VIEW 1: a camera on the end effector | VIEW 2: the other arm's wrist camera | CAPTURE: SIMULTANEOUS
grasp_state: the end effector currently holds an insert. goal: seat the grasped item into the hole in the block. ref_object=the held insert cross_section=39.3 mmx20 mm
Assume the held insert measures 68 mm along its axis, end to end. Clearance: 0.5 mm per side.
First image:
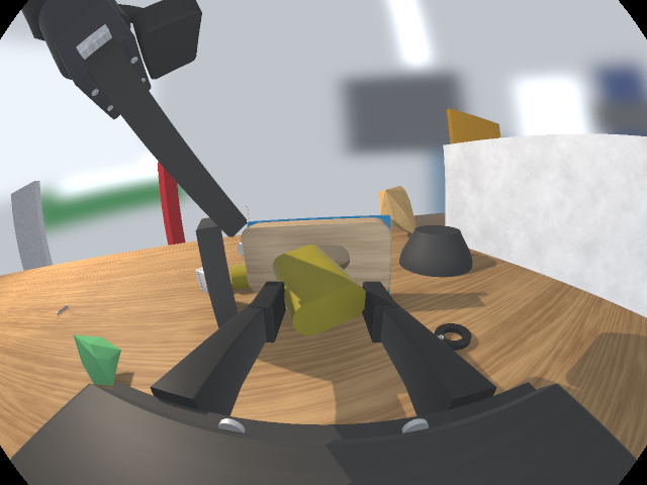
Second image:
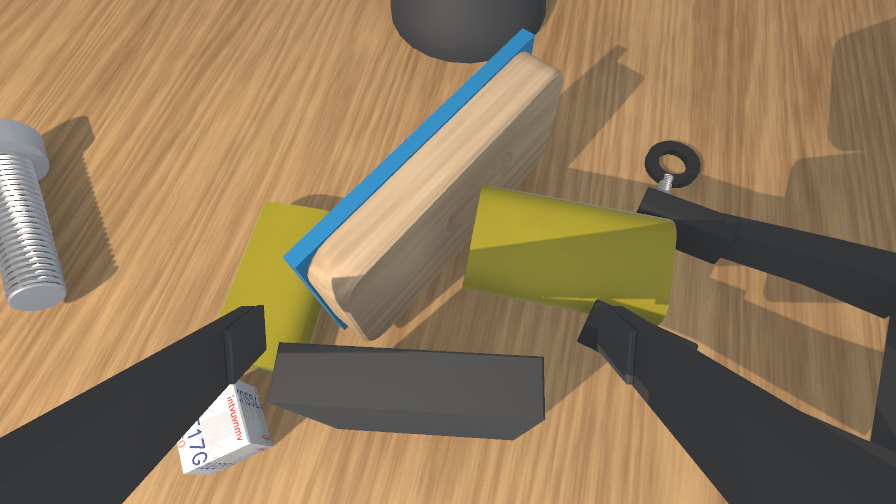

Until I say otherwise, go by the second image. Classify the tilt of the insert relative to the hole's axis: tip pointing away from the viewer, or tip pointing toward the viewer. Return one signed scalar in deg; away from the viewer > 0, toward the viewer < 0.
-17

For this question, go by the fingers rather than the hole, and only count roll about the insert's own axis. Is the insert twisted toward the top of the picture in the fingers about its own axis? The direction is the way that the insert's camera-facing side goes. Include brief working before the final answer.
Across its tip, its midline runs from (462, 287) to (481, 186)
Square in the fingers, that would run from (462, 284) to (480, 192)
So it's rolled about 15° toward the bottom of the picture
=> No

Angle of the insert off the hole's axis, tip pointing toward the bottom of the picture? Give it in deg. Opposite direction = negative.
24

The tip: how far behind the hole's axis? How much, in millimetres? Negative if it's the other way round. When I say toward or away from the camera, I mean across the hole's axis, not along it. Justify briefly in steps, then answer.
The second image: tip at (472, 236), hole at (480, 192)
The first image: tip at (298, 261), hole at (323, 258)
Let g be the gap along the axis, d the offset away from the second image's camera, and s the offset downward in the second image
s ≈ 15.1 mm
In the second image it looks 6.6 mm out along the axis: 0.95 g + 0.3 d - 0.01 s = 6.6
In the first image it looks -14.8 mm across the axis (right is positive): 0.83 d - 0.56 s = -14.8
Solving: g = 9.5 mm, d = -7.6 mm
=> -7.6

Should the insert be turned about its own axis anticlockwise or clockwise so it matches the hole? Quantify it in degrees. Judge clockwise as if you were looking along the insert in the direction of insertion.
Clockwise, 11°
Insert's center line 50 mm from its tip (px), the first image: (319, 293)
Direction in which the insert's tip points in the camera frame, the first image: [-0.33, -0.27, 0.90]
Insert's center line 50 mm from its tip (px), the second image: (609, 262)
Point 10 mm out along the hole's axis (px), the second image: (501, 206)
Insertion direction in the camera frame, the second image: [-0.76, -0.58, 0.30]
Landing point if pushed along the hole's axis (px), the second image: (452, 221)
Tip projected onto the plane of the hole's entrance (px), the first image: (301, 257)

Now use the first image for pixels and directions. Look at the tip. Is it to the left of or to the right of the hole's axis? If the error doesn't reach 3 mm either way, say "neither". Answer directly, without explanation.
Left

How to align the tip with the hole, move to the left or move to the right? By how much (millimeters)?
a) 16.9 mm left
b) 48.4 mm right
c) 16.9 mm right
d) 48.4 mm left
c
